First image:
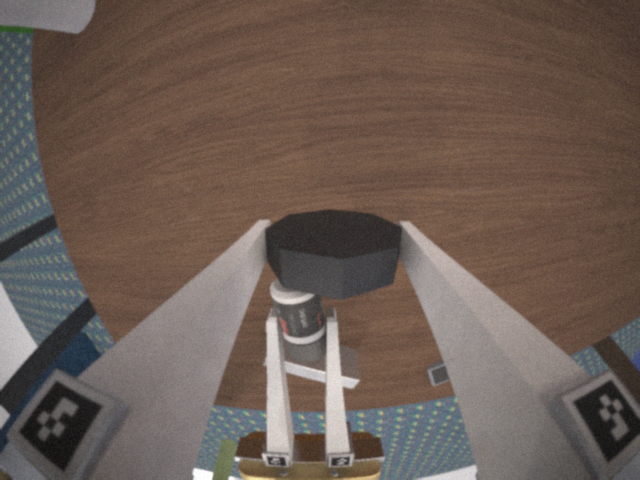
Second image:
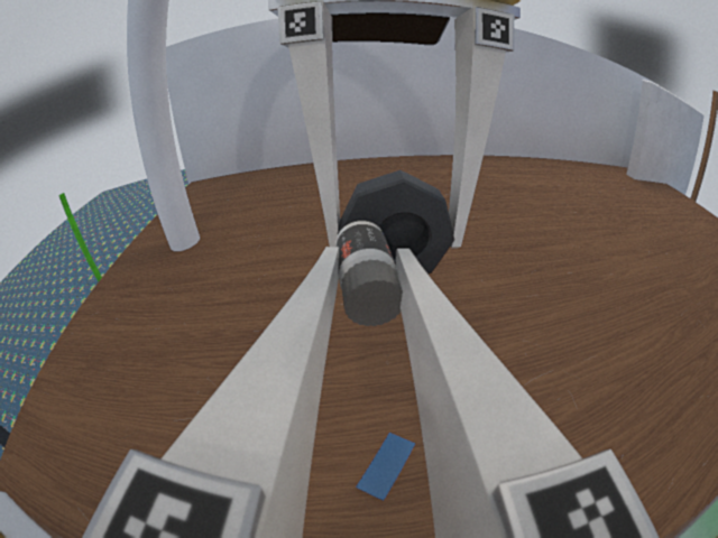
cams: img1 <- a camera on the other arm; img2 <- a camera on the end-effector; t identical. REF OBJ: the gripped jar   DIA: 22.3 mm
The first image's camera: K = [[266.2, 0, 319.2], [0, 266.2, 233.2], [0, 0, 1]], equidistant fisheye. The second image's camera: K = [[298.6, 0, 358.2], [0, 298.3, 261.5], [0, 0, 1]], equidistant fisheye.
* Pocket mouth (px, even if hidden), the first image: (340, 262)
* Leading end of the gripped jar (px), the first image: (293, 280)
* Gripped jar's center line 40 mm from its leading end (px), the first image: (307, 343)
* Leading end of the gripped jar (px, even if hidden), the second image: (359, 241)
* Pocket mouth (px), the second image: (403, 238)
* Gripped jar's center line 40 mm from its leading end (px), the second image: (373, 298)
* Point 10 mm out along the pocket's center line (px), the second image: (406, 249)
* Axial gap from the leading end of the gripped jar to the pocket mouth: 7.7 mm
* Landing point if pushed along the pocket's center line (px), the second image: (360, 233)
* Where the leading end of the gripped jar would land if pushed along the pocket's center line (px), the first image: (292, 265)
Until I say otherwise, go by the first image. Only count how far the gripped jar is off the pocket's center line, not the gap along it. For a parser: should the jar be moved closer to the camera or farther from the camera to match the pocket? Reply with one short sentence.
It should be moved farther from the camera.
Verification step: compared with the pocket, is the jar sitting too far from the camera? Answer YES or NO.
NO
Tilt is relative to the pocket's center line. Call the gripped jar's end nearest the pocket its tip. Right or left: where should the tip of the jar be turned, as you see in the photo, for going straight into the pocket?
right
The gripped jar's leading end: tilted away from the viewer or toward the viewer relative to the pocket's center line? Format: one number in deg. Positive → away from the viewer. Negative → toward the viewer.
-1
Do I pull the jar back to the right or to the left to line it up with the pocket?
right
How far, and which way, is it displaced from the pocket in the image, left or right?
21.1 mm left
